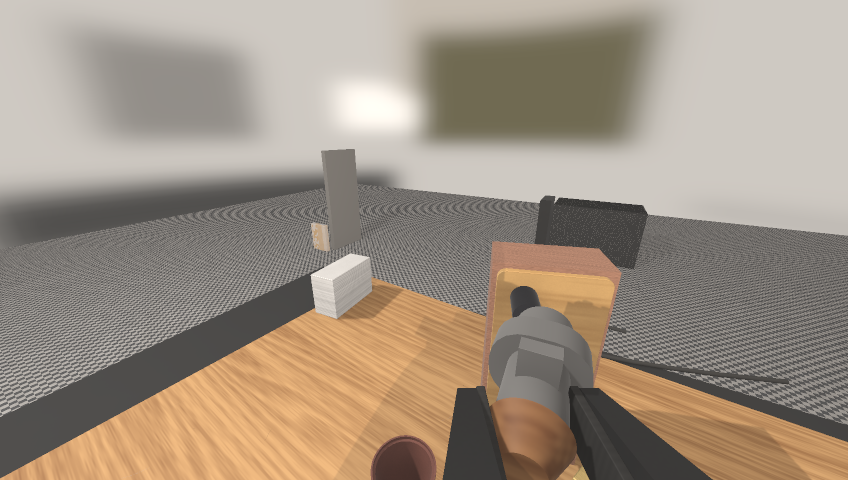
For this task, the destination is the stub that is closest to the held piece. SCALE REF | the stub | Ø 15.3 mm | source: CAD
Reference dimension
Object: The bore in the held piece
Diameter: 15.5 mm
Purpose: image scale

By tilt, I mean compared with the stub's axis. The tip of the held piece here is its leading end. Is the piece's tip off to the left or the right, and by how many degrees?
The right, 13°
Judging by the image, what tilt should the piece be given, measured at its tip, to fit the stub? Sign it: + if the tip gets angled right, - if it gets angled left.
-13°
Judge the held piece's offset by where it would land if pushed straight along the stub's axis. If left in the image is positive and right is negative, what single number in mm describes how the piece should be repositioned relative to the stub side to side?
+5.4 mm
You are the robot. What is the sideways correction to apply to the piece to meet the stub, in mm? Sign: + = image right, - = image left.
-5.4 mm
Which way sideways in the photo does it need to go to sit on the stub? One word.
left
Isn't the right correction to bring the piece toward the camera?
No
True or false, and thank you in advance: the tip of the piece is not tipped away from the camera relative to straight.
False
